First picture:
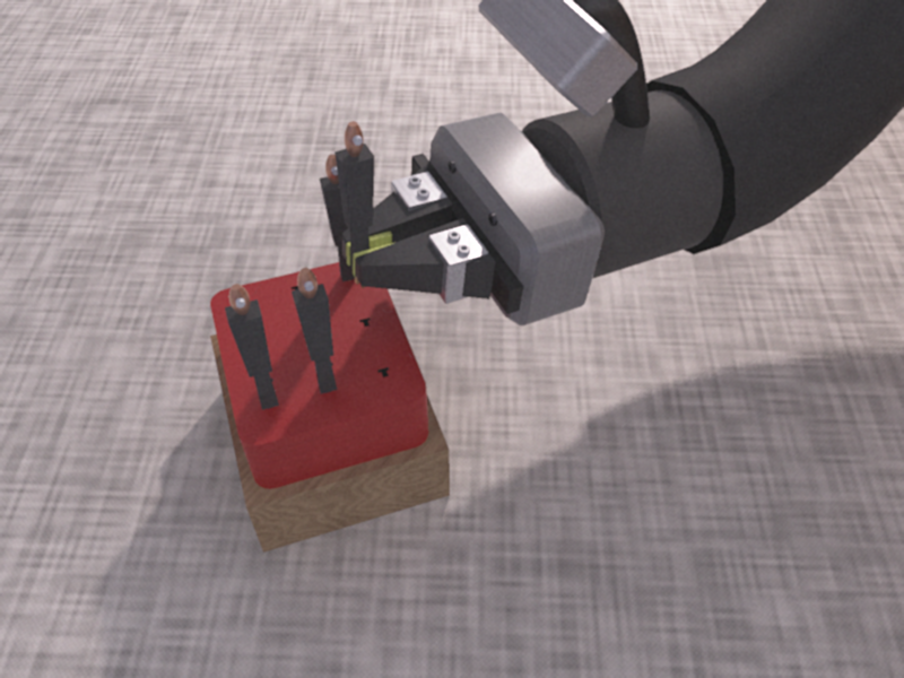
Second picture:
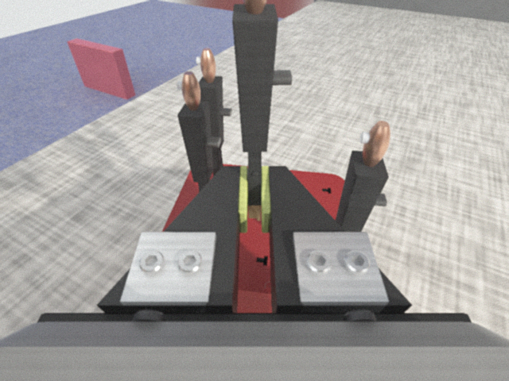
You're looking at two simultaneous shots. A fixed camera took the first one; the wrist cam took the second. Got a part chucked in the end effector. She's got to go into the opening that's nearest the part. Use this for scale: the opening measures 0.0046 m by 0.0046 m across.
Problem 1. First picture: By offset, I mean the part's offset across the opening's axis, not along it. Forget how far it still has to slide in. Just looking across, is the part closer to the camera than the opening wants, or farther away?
closer
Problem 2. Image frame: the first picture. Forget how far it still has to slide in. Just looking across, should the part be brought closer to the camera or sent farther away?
farther away
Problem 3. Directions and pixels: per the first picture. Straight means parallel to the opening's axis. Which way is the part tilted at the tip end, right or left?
Left
